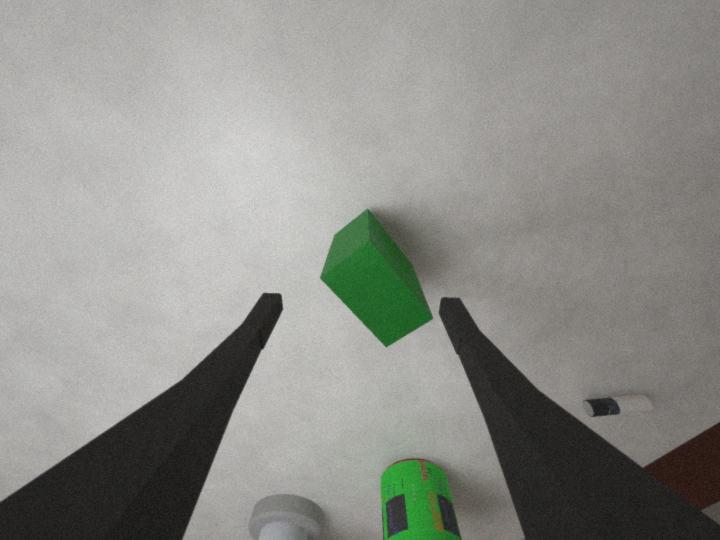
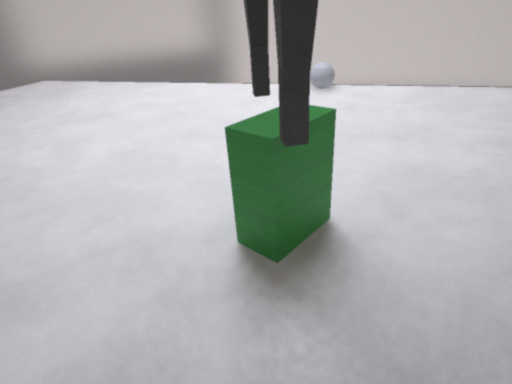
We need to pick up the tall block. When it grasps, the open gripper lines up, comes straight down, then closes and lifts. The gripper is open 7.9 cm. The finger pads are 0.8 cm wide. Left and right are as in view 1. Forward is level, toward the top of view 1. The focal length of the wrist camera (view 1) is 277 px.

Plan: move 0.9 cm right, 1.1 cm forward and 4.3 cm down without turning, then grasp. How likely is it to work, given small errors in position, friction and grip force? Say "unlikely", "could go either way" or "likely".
likely

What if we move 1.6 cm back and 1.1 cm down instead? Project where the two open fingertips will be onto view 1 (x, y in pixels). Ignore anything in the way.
(291, 315) and (431, 318)

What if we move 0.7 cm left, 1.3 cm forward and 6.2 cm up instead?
(194, 375) and (474, 382)

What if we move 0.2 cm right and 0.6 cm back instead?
(287, 312) and (441, 316)

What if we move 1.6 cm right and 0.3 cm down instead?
(315, 299) and (469, 303)

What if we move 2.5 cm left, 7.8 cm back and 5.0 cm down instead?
(280, 354) and (380, 357)

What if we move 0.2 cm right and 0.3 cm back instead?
(286, 306) and (442, 310)

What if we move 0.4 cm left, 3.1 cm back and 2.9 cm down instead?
(294, 320) and (416, 323)

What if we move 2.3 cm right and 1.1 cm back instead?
(329, 320) and (482, 323)
